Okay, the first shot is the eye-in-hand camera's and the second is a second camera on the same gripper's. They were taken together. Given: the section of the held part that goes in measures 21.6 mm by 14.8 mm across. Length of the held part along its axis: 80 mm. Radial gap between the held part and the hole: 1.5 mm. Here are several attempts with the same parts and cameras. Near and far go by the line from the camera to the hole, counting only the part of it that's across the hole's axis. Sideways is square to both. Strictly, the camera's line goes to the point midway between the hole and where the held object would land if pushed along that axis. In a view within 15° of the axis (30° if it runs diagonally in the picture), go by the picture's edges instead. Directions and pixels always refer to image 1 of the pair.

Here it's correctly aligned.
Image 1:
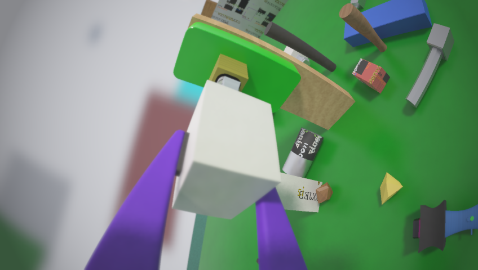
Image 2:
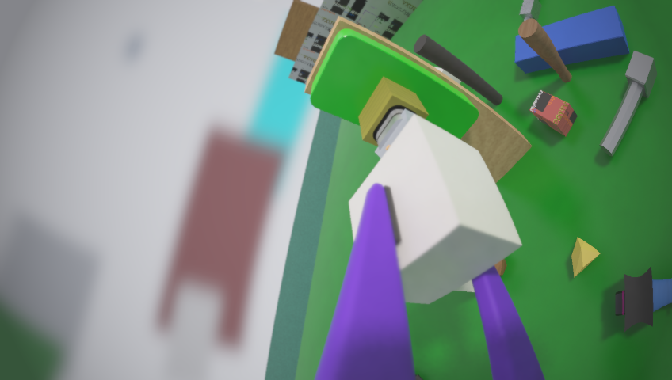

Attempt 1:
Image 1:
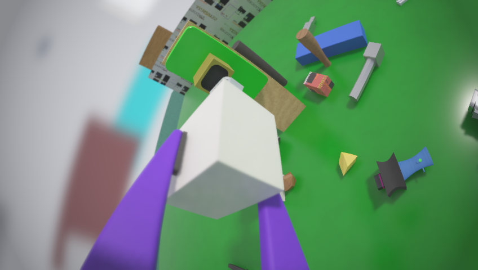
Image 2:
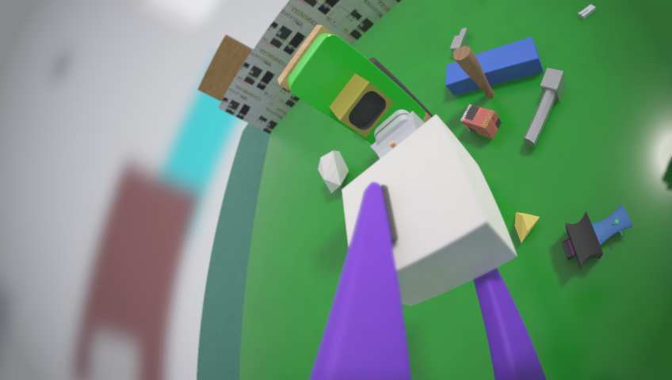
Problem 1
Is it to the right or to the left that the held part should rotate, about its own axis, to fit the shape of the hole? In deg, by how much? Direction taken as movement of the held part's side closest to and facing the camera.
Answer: Left, 2°
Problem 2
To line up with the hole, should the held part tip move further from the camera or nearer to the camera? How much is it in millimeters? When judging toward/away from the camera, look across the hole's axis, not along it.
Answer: Further, 2 mm
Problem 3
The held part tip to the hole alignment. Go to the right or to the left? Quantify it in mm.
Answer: Left, 3 mm
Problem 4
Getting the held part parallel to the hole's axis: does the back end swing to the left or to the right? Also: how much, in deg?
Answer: Right, 17°
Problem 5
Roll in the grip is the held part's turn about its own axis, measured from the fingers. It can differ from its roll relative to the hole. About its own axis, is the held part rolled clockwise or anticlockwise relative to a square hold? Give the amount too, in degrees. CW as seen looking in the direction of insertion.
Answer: Clockwise, 16°
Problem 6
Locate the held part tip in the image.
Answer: (224, 90)
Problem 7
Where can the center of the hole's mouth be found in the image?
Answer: (214, 78)

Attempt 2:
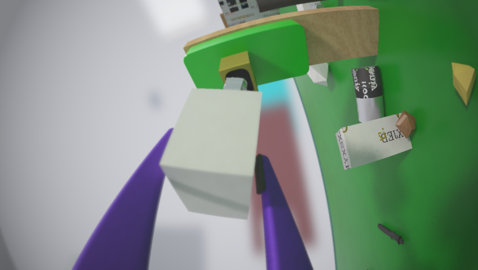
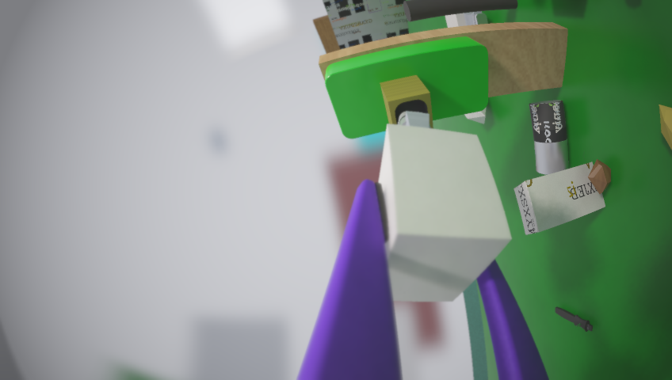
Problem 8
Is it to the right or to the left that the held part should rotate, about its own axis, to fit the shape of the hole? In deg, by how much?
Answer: Left, 17°
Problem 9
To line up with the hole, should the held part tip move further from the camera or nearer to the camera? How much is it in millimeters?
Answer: Nearer, 1 mm
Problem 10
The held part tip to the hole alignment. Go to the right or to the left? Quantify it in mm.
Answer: Right, 3 mm
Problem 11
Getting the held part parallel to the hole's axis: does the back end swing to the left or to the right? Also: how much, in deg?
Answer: Right, 8°
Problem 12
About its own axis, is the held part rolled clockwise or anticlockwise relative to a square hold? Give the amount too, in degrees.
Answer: Anticlockwise, 26°
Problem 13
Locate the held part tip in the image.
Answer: (236, 90)
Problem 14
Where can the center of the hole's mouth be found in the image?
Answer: (240, 84)

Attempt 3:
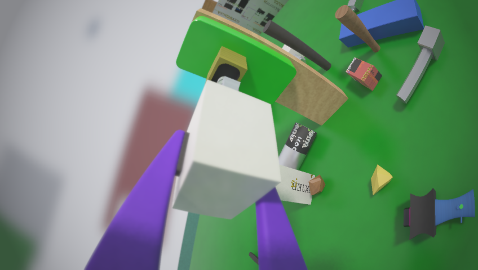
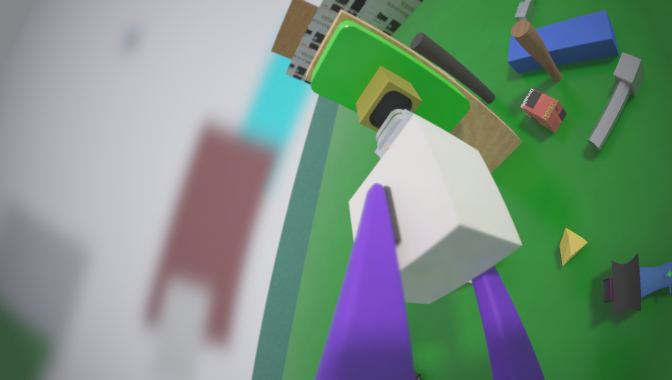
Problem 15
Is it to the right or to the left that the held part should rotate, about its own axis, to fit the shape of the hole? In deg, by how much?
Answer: Right, 3°
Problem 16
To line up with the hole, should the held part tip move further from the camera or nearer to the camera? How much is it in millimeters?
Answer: Nearer, 2 mm
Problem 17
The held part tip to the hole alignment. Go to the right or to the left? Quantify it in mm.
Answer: Left, 1 mm
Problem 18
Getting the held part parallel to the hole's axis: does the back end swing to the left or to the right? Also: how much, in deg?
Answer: 0°
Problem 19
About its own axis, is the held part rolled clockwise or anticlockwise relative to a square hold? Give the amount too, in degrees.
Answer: 0°
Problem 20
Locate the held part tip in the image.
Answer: (224, 90)
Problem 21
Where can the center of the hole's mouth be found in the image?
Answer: (224, 78)

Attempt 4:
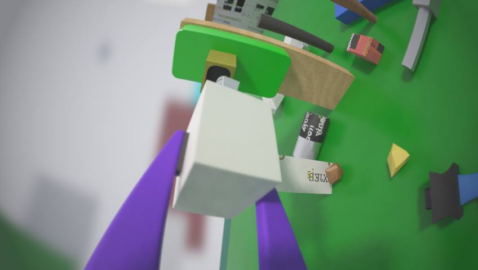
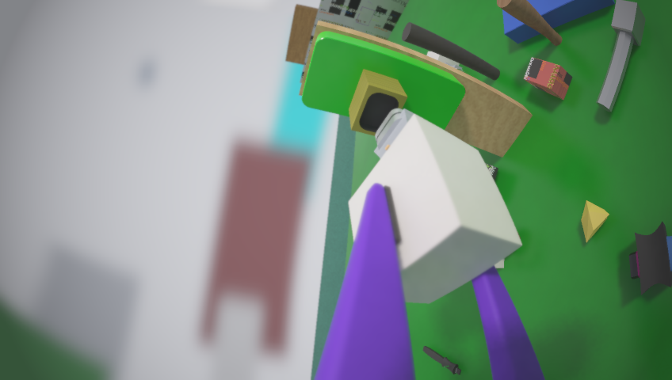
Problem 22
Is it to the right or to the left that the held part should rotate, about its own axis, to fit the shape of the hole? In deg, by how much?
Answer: Left, 9°
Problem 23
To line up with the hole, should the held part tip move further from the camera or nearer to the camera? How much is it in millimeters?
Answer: Further, 1 mm
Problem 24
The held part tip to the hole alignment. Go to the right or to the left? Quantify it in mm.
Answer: Left, 6 mm
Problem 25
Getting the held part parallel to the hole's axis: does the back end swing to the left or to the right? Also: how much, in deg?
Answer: Left, 1°
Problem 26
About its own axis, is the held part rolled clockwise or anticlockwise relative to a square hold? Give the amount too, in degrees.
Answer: 0°
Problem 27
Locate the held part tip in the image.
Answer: (224, 89)
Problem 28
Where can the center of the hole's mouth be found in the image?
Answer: (217, 80)
